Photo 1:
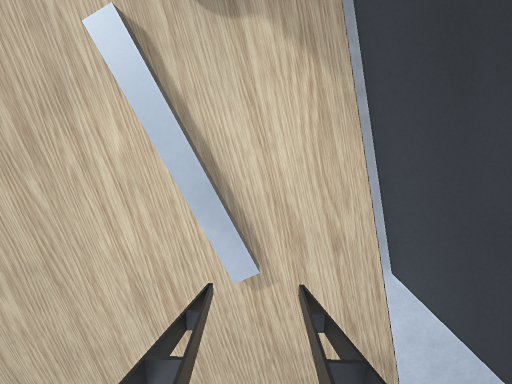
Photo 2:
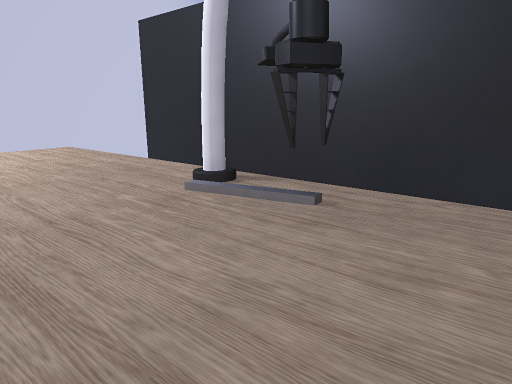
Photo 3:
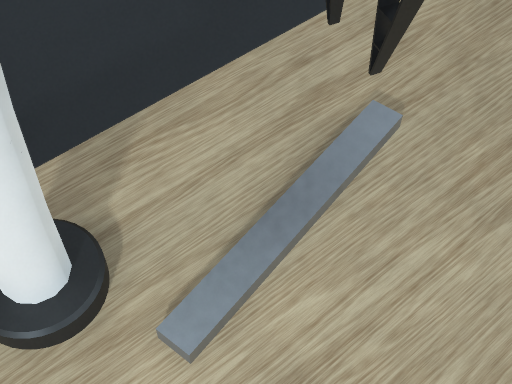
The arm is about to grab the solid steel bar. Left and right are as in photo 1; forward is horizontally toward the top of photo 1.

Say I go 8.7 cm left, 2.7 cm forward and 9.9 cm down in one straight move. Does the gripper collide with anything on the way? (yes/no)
yes
